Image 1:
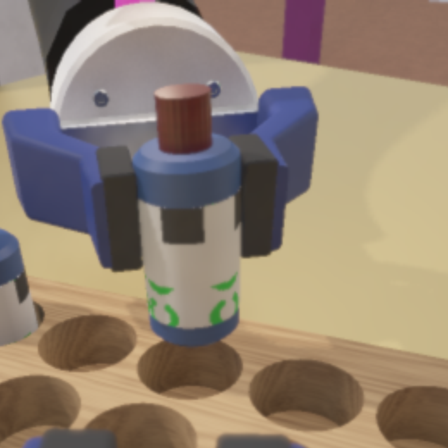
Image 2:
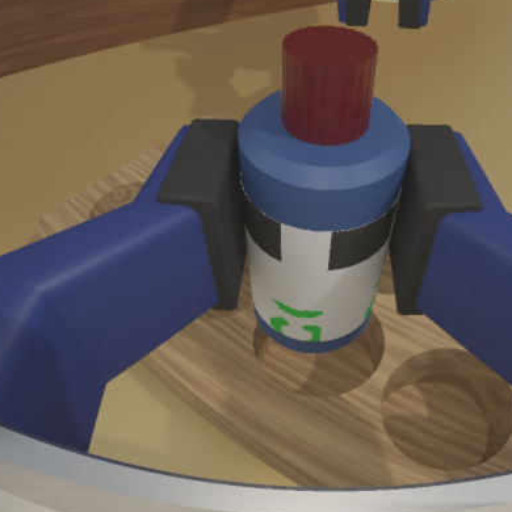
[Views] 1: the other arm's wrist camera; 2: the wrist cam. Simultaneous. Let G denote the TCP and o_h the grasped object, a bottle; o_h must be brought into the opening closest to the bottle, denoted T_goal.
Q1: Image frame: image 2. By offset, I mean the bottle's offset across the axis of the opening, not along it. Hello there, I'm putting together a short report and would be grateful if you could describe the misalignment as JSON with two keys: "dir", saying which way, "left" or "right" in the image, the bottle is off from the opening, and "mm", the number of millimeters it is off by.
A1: {"dir": "left", "mm": 1.9}
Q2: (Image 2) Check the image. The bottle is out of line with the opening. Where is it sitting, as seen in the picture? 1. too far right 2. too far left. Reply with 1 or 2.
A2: 2
